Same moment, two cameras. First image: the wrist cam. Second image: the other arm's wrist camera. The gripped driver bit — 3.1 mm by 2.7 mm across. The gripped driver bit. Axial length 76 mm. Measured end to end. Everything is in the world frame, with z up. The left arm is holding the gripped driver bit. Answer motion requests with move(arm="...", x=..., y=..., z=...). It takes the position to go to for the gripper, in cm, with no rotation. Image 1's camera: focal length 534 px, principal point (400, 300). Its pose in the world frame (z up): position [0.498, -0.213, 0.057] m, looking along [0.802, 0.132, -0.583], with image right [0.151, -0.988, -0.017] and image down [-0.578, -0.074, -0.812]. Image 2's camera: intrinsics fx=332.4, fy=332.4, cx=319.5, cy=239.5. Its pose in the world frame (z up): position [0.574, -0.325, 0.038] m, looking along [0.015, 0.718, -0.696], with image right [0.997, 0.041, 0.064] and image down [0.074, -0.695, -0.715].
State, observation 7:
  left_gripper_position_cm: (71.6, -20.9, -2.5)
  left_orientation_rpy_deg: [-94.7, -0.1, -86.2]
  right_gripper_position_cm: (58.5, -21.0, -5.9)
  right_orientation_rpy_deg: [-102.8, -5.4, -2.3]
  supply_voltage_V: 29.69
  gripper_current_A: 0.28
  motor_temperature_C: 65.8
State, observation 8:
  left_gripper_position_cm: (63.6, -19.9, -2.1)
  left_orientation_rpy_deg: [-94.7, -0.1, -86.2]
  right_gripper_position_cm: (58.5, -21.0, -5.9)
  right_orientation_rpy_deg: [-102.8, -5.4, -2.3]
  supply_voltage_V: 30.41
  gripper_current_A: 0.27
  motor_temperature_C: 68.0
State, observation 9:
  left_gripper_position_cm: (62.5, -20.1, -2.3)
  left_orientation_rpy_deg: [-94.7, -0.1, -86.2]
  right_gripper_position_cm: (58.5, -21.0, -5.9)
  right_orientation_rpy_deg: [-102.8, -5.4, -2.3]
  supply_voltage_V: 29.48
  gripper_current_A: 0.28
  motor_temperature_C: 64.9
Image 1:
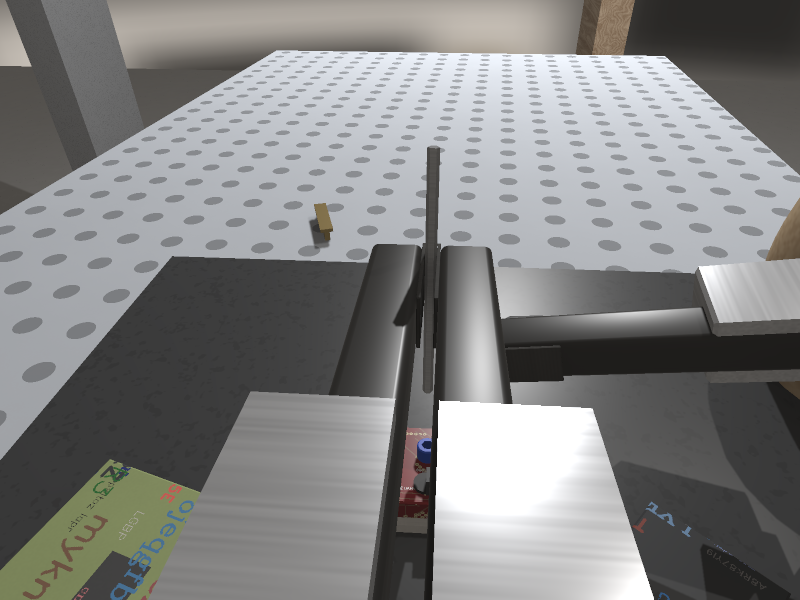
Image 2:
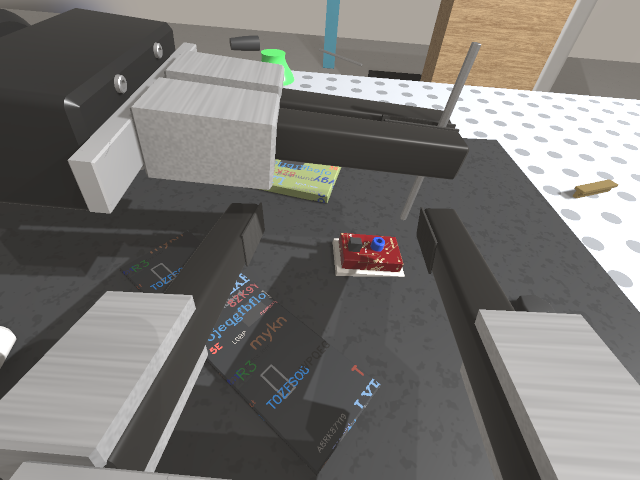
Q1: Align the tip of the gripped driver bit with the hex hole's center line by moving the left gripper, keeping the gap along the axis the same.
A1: move(arm="left", x=61.7, y=-20.2, z=-2.2)
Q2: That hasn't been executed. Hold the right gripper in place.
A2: move(arm="right", x=58.5, y=-21.0, z=-5.9)
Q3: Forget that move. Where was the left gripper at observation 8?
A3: (63.6, -19.9, -2.1)
